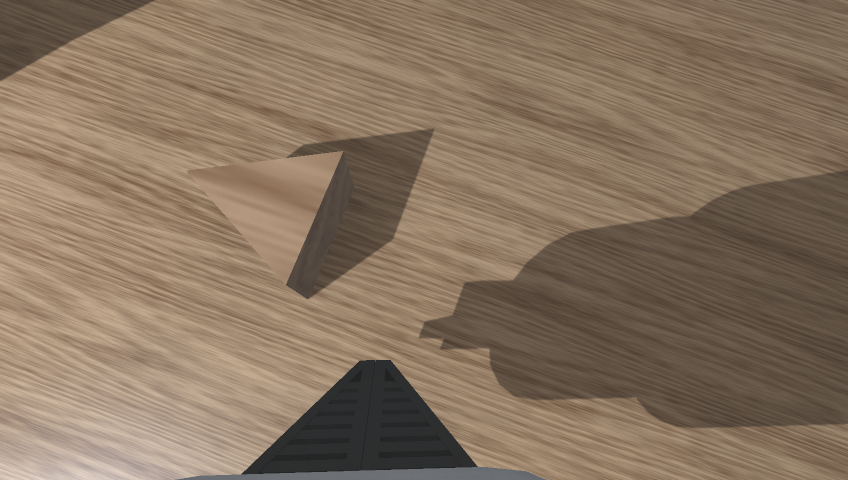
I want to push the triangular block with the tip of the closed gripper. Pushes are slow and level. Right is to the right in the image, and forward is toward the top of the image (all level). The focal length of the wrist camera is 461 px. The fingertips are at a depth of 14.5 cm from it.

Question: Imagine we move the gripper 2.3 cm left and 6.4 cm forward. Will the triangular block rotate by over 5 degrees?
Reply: Yes.
